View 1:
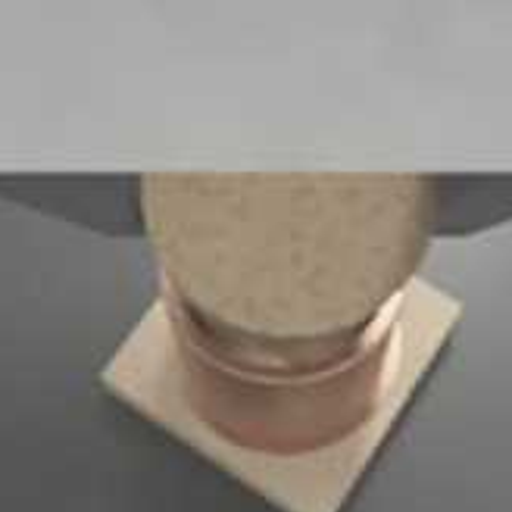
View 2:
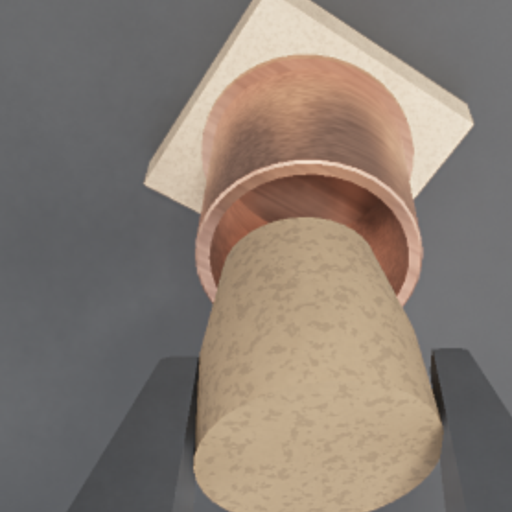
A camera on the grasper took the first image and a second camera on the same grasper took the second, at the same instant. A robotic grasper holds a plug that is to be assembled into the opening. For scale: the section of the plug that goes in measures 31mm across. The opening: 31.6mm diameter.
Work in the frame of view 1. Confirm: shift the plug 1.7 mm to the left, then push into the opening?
Not yet. That move goes the wrong way. Swing the plug's rear end 4° to the left and 11° further from the camera, pivoting on its leading end. Shift the plug 1.7 mm to the right. Then slide it straight in.
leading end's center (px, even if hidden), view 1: x=271, y=248
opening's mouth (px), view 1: x=283, y=259
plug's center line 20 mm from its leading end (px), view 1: x=281, y=216
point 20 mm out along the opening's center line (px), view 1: x=282, y=200
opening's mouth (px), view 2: x=310, y=261
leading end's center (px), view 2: x=300, y=273
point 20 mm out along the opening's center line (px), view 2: x=312, y=339
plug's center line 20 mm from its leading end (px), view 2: x=312, y=373
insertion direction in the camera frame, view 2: [-0.13, -0.58, 0.81]
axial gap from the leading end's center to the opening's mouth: 3.8 mm
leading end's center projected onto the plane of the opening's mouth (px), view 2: x=300, y=260
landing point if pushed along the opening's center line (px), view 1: x=271, y=258
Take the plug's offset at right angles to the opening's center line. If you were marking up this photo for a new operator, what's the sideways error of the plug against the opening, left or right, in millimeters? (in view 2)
Left, 1.7 mm
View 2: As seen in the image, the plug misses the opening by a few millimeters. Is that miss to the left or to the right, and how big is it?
To the left, 1.7 mm
